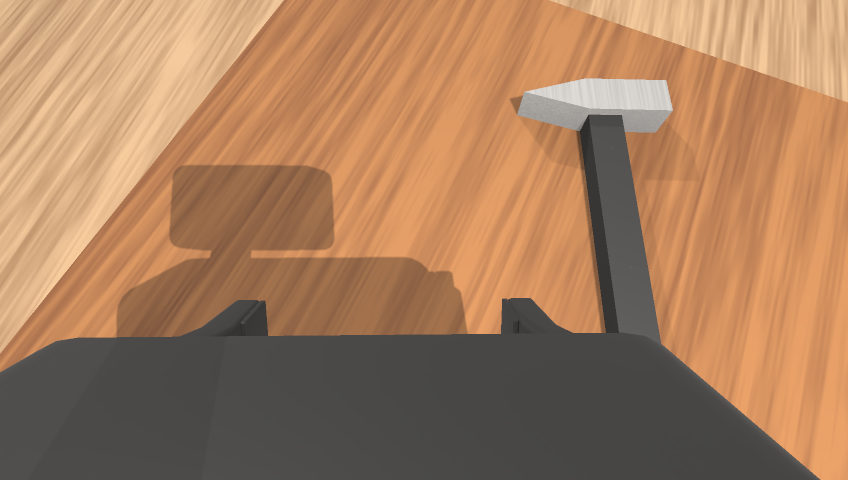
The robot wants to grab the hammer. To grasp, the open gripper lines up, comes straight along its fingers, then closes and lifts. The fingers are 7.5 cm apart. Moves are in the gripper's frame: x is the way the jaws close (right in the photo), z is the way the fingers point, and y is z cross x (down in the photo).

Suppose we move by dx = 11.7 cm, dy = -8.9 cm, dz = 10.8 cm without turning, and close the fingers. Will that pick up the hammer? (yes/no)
no

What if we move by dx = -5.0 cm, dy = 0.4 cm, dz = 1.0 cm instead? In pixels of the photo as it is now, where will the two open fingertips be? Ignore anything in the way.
(129, 327) and (349, 326)

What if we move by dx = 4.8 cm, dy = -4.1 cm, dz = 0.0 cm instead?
(416, 197) and (661, 196)
